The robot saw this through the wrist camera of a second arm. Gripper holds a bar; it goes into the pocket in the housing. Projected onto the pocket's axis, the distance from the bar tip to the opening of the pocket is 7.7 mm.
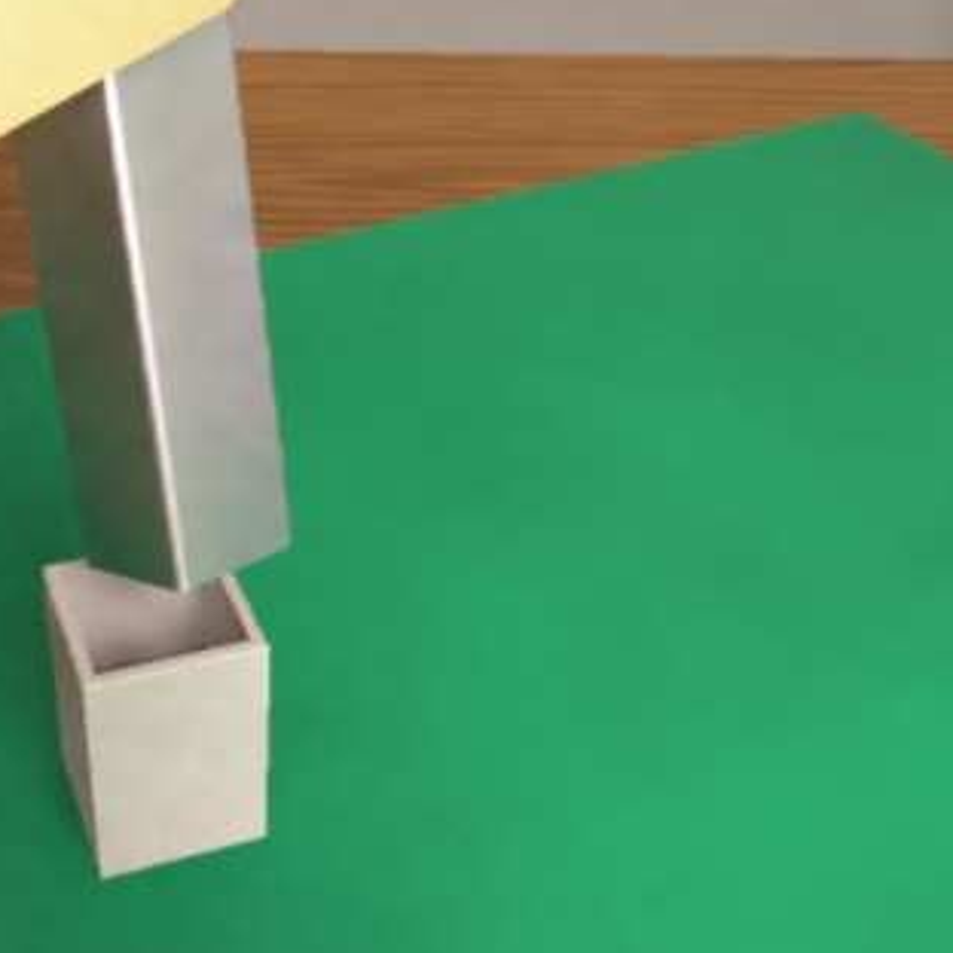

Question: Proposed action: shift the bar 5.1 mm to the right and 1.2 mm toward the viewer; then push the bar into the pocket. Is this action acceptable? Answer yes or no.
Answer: No. That move goes the wrong way. Swing the bar's top 6° to the right and 22° toward the viewer, pivoting on its tip. Roll it 27° clockwise, as seen from its top. Move the bar 5.1 mm to the left and 1.2 mm toward the viewer. Then push it straight in.
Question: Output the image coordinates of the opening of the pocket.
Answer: (152, 605)
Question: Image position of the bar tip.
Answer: (189, 553)
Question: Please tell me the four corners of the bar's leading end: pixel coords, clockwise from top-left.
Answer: (82, 565), (195, 519), (297, 542), (182, 593)
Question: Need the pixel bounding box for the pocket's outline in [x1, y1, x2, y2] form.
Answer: [58, 541, 251, 675]
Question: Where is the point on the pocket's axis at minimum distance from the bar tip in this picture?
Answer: (149, 561)
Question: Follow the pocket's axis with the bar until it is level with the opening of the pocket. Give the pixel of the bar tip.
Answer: (190, 597)
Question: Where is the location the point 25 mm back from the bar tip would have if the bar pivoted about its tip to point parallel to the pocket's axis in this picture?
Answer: (185, 394)
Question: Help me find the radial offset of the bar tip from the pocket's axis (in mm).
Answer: 5.3
